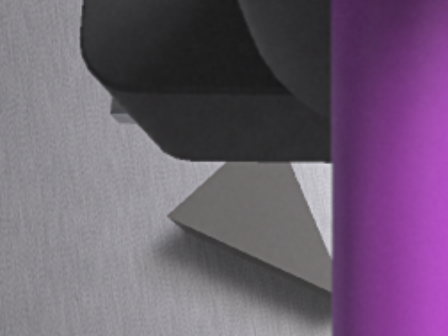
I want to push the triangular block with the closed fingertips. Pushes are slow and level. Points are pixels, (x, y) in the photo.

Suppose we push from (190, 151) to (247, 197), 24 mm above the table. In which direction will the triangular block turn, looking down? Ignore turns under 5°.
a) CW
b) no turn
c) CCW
b
